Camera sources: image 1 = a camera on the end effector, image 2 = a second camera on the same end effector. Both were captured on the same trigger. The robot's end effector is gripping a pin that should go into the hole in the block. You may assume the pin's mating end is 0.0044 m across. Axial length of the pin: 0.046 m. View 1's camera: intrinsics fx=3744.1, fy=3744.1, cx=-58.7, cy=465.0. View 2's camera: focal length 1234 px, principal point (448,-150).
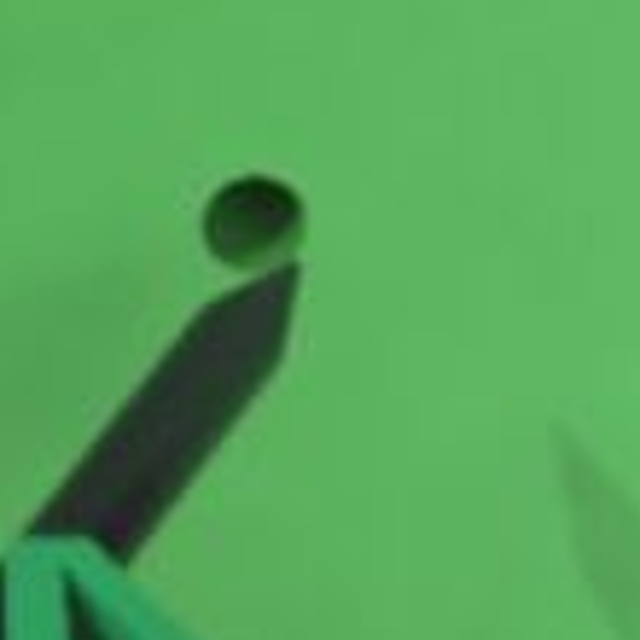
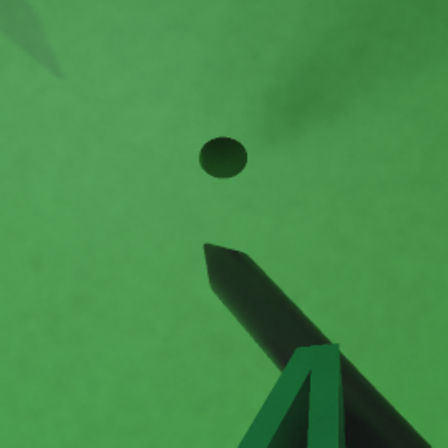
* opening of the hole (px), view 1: (254,224)
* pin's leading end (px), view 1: (295,266)
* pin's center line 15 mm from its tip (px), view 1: (159,442)
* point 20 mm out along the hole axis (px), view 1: (288,409)
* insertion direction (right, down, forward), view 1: [0.00, -0.45, 0.89]
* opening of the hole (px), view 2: (223,157)
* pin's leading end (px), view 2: (206,246)
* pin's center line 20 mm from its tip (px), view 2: (291,340)
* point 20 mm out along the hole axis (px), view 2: (204,283)
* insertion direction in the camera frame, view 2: [-0.09, -0.33, 0.94]
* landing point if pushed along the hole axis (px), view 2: (216,180)
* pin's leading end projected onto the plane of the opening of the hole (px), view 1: (276,172)

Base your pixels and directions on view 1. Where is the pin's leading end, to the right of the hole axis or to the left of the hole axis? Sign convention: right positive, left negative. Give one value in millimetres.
1.5

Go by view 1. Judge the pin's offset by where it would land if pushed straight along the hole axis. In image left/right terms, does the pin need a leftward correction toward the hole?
Yes

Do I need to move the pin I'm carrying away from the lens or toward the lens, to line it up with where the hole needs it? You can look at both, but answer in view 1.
I need to move it away from the lens.

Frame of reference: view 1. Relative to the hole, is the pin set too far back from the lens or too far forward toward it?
Too far forward toward the lens, 2.4 mm.

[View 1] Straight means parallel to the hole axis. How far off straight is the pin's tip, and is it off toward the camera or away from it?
3°, toward the camera

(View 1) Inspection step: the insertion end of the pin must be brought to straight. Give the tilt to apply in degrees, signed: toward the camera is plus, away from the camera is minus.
-3°

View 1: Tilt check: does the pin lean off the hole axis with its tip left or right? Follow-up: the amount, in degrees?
28° right

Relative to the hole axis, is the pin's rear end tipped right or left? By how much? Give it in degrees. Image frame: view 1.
28° left

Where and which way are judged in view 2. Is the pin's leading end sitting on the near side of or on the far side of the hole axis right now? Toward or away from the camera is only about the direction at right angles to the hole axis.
far side

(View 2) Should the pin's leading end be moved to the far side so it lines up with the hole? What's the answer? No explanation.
no
